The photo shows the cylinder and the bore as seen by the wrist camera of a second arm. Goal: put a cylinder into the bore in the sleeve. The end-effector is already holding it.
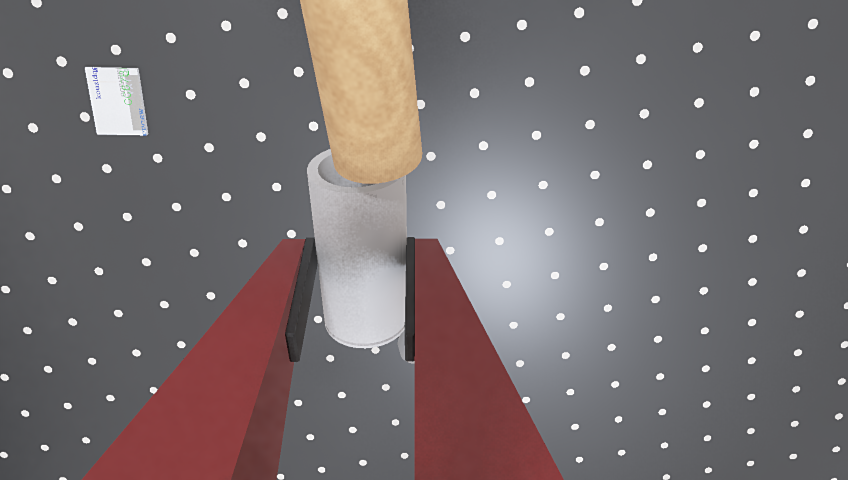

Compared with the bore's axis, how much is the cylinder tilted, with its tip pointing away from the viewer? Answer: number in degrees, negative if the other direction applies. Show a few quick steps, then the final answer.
If it were straight, the cylinder would be seen about 61° from end-on
It's seen about 57° from end-on
Its back end leans 61 - 57 = 4° toward the viewer, so its tip points away from the viewer
=> 4
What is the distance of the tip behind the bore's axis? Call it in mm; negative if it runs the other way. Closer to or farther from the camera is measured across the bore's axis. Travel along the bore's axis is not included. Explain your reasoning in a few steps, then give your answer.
Tip at (378, 157), bore at (356, 167)
Gap along the axis ≈ 10.8 mm
Pushed straight in, it lands at (380, 209)
Its miss has a component of 43.0 px toward the viewer
Scale that way ≈ 2.69 px/mm
Offset = 43.0 / 2.69 = 16.0 mm
=> -16.0
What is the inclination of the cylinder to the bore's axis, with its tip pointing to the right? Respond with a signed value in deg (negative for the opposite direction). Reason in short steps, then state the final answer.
Tip at (378, 157)
20 mm back along its center line: (361, 48)
If it were straight, that would be at (373, 43)
The difference has a component of 11.8 px to the left
At about 6.47 px/mm, that's 11.8 / 6.47 = 1.8 mm
Its back end leans asin(1.8 / 20) = 5° that way, so its tip points to the right
=> 5
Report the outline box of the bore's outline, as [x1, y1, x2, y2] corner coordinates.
[317, 148, 395, 187]
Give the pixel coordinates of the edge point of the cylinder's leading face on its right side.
(422, 151)
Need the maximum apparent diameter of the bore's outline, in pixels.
77 px
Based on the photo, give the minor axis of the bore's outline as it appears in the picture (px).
38 px
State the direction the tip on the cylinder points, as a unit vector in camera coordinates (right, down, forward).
[0.08, 0.75, 0.65]
